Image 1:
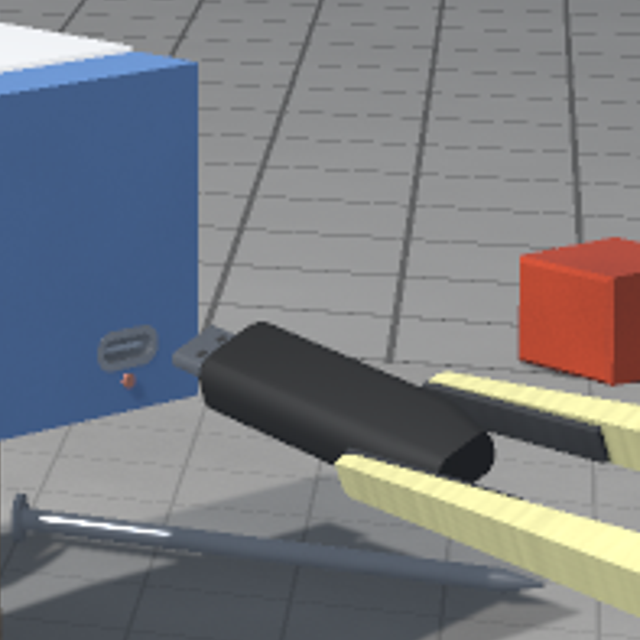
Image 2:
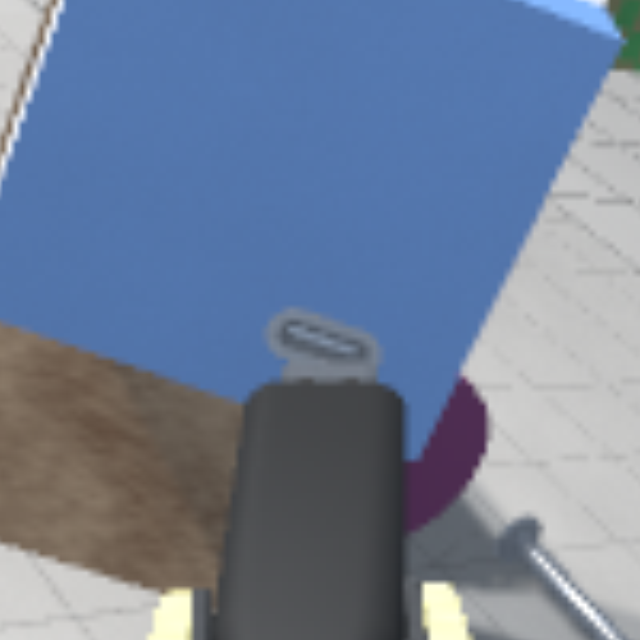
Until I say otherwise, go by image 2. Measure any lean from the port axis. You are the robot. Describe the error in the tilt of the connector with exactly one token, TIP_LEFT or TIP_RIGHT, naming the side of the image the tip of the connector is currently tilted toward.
TIP_RIGHT
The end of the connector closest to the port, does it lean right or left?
It leans right.
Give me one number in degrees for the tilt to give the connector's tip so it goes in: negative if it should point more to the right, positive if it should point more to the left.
+4.7°
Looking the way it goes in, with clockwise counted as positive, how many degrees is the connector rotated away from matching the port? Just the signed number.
-23.5
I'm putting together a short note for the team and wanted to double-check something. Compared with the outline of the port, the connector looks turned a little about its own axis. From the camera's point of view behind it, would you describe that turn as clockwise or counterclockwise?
Counterclockwise
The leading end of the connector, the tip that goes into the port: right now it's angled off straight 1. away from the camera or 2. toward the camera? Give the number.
2
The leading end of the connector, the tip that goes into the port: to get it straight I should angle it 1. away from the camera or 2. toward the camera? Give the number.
1
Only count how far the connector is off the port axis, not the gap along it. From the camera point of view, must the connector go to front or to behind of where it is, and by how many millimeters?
To behind, 3.4 mm
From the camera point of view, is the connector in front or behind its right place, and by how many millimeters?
In front, 3.4 mm
